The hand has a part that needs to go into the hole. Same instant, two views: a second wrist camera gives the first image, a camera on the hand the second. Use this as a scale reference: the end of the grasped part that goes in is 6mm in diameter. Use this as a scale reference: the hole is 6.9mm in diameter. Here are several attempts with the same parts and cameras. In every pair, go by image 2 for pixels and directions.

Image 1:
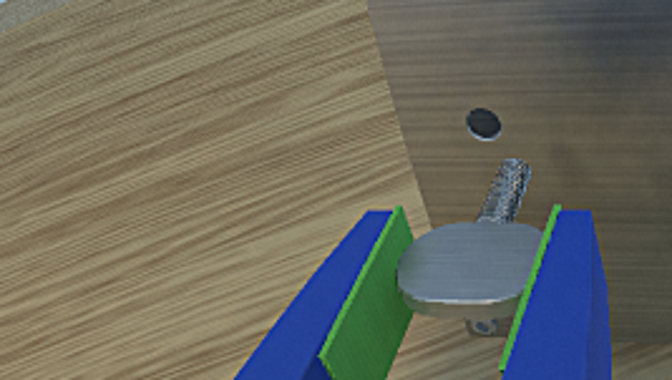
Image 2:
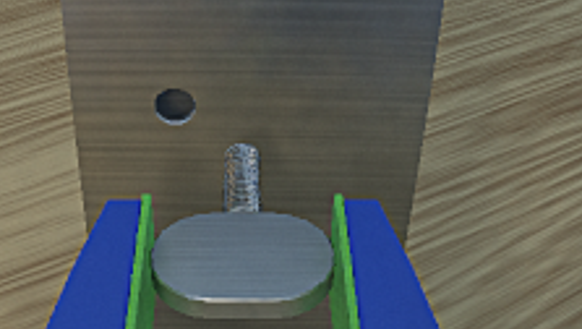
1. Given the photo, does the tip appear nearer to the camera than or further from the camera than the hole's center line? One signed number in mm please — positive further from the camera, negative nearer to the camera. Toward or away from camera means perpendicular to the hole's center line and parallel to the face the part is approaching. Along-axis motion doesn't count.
-2
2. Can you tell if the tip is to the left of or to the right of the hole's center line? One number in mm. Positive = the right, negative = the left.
12
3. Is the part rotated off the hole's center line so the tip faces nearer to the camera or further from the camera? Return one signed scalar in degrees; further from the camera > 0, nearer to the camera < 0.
0
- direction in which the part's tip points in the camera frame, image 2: [0.00, -0.63, 0.77]
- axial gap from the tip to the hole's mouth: 17 mm

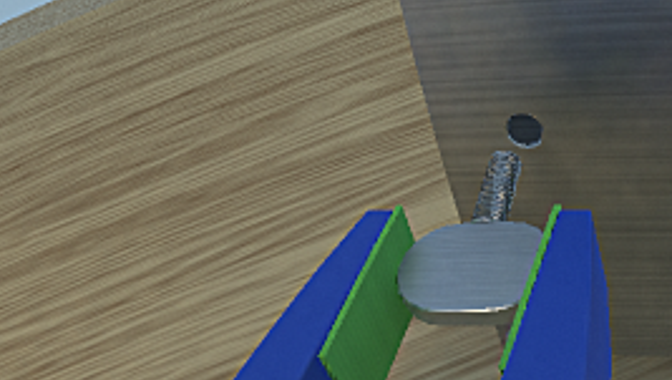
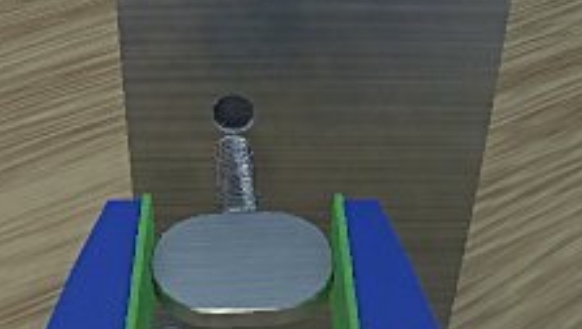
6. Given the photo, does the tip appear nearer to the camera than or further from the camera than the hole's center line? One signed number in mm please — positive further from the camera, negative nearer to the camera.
-1
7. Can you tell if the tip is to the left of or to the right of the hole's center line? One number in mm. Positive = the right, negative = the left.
0
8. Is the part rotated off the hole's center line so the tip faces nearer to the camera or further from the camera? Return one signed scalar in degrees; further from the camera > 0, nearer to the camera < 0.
-7
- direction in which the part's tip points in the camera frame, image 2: [-0.06, -0.71, 0.70]
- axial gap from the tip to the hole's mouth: 12 mm
